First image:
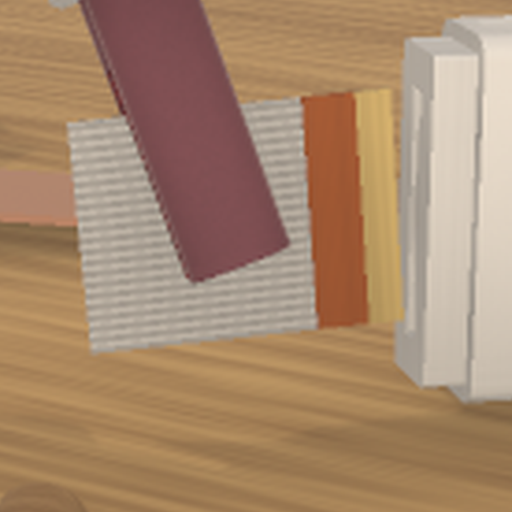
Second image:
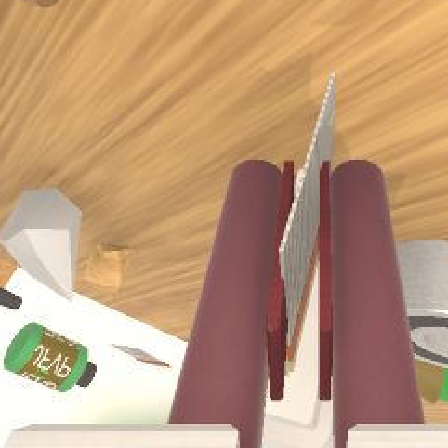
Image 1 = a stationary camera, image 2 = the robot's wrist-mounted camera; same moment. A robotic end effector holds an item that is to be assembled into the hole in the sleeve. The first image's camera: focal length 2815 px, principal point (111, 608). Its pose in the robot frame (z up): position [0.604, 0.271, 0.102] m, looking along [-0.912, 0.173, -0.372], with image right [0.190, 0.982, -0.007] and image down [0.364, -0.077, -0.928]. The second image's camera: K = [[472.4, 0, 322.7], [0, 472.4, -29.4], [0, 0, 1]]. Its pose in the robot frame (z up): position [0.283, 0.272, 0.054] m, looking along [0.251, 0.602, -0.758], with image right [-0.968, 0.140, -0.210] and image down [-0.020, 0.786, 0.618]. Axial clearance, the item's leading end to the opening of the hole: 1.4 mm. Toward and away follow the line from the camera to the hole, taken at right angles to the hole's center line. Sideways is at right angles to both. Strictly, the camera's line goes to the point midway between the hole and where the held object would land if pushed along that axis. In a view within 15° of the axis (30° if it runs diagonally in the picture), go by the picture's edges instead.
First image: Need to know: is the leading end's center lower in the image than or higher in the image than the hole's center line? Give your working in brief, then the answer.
Leading end at (397, 205), hole at (413, 214)
Gap along the axis ≈ 1.4 mm
Pushed straight in, it lands at (408, 204)
Its miss has a component of 9.8 px up in the image
Scale that way ≈ 8.95 px/mm
Offset = 9.8 / 8.95 = 1.1 mm
So: Higher
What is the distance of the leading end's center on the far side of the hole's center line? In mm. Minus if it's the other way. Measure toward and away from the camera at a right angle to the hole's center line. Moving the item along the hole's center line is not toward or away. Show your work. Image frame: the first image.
The first image: leading end at (397, 205), hole at (413, 214)
The second image: leading end at (312, 275), hole at (304, 272)
Let g be the gap along the axis, d the offset away from the first image's camera, and s the offset downward in the first image
s ≈ -1.1 mm
In the first image it looks 1.8 mm out along the axis: 0.96 g + 0.29 d = 1.8
In the second image it looks 1.1 mm across the axis (right is positive): 0.92 d + 0.4 s = 1.1
Solving: g = 1.4 mm, d = 1.7 mm
So: 1.7
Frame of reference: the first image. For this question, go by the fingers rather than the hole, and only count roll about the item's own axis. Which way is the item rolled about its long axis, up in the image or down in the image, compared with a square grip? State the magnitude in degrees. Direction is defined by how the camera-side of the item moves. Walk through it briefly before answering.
Across its leading end, its midline runs from (390, 91) to (403, 316)
Square in the fingers, that would run from (386, 88) to (407, 320)
So it's rolled about 13° down in the image
So: Down, 13°
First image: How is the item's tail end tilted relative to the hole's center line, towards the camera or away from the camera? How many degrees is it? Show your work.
If it were straight, the item would be seen about 74° from end-on
It's seen about 83° from end-on
Its tail end leans 83 - 74 = 9° away from the camera, so its leading end points towards the camera
So: Away, 9°
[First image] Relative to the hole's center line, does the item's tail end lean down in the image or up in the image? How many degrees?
Down, 3°
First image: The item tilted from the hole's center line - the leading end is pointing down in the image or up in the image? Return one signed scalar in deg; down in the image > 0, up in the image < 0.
-3
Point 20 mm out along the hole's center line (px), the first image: (240, 223)
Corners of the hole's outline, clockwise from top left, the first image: (415, 88), (420, 92), (412, 336), (407, 332)
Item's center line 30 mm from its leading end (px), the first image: (133, 234)
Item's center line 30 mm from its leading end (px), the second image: (312, 172)
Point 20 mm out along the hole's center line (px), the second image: (282, 219)
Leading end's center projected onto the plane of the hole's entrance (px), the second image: (314, 278)
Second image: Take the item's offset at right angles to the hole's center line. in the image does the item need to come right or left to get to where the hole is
left
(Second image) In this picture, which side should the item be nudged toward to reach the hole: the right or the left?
It should be nudged toward the left.
